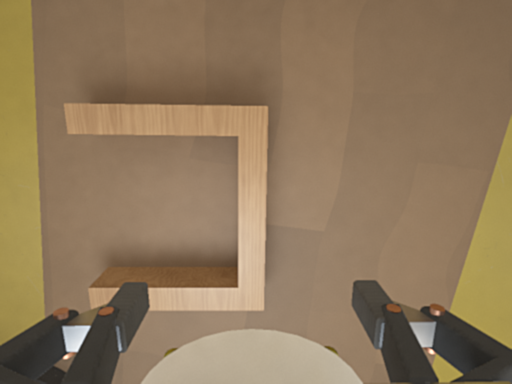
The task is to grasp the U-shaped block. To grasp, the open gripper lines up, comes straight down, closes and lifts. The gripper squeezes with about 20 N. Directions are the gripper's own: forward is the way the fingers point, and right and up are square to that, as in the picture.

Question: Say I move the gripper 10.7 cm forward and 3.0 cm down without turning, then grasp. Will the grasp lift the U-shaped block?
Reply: Yes

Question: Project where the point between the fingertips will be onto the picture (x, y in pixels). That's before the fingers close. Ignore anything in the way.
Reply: (251, 250)

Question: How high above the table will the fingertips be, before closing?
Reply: 2.0 cm

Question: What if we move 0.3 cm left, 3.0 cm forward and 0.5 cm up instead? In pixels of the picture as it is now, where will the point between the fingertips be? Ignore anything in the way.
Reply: (245, 251)

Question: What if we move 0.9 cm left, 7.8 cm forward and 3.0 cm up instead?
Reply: (237, 184)

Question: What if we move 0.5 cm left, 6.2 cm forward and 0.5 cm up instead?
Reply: (242, 229)

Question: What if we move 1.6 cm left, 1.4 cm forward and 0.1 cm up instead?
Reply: (215, 276)

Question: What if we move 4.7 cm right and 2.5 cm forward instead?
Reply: (346, 265)

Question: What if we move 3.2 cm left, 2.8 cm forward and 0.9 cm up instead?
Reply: (185, 247)

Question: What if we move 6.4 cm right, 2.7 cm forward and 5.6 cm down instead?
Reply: (366, 356)
